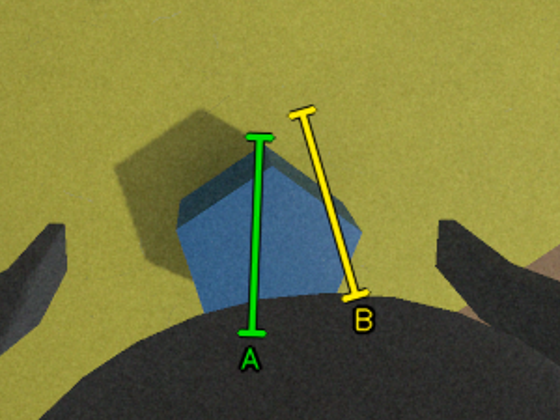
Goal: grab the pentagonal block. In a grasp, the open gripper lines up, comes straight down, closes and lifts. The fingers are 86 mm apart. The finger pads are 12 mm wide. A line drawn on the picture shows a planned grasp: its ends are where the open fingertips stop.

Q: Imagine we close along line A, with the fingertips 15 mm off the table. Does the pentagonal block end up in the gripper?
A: Yes.
